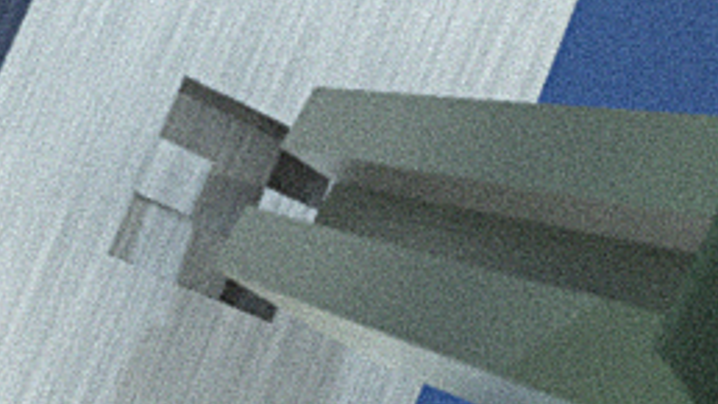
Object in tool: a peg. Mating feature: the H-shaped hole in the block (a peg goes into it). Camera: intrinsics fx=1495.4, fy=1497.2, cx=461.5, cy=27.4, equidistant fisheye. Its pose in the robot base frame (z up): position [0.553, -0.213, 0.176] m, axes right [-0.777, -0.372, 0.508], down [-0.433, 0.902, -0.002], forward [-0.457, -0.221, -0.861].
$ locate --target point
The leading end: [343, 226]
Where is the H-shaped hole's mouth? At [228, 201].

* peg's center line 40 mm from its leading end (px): [591, 289]
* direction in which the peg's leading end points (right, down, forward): [-0.51, 0.00, 0.86]
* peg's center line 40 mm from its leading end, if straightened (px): [591, 289]
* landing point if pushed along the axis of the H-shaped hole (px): [277, 209]
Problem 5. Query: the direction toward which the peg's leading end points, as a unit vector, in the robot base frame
[0.00, 0.00, -1.00]
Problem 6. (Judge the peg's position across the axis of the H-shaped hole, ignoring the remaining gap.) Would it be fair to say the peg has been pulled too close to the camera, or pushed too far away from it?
pushed
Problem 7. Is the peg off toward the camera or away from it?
away
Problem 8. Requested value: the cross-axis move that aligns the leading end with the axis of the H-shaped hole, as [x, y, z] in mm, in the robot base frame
[5.3, 1.4, 0.0]
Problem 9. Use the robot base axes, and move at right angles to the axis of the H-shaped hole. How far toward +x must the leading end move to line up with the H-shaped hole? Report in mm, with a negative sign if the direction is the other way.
5.3
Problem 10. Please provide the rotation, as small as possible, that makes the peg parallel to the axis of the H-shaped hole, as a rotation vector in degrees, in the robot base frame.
[0, 0, 0]
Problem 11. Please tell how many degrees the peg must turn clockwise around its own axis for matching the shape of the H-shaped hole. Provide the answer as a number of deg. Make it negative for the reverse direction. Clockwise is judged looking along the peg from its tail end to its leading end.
-7
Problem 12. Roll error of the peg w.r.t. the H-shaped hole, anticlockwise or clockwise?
clockwise
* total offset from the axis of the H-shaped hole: 5.5 mm
